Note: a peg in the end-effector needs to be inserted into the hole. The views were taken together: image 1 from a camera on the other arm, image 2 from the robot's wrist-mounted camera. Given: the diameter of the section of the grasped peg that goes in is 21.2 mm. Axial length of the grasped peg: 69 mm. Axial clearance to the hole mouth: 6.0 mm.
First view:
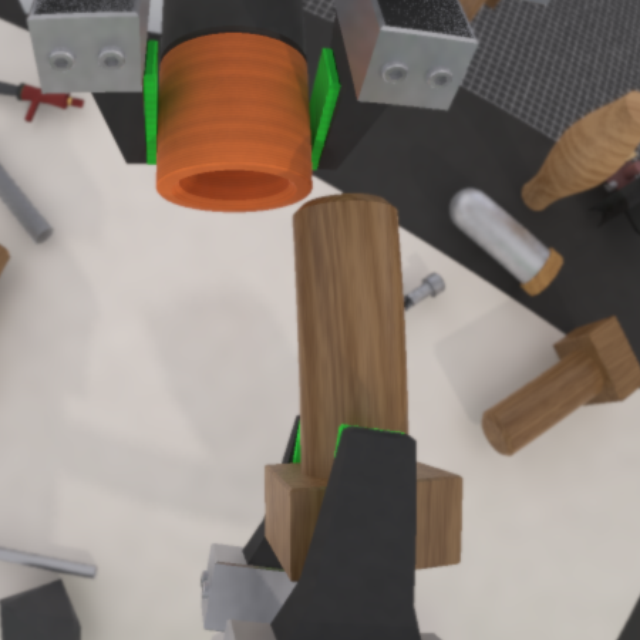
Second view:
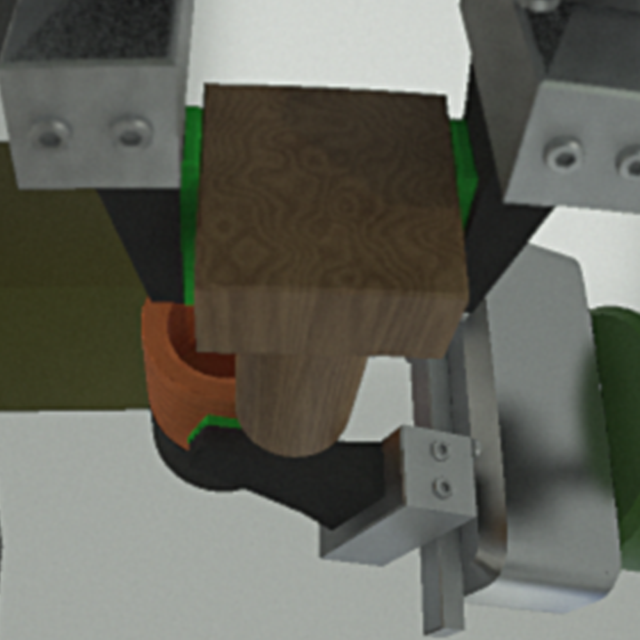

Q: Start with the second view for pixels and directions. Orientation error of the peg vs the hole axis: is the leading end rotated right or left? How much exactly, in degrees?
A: Right, 1°
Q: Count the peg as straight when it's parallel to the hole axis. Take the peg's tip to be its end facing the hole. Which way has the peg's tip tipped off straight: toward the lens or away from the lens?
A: Away from the lens, by 2°.
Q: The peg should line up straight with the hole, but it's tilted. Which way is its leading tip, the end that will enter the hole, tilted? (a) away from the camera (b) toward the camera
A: a
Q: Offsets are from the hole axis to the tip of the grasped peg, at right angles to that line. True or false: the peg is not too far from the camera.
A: True
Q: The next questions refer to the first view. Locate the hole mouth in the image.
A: (234, 191)
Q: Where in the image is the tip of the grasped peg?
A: (344, 205)
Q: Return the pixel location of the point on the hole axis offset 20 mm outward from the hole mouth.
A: (234, 282)
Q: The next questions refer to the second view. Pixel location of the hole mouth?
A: (228, 320)
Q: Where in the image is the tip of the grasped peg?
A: (292, 406)
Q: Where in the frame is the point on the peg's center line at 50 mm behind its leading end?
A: (316, 261)
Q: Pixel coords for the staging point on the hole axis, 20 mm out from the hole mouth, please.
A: (230, 264)
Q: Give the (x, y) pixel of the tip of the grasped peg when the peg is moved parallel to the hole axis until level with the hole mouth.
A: (290, 419)
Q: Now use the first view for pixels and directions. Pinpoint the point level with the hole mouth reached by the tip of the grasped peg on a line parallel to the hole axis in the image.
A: (342, 177)
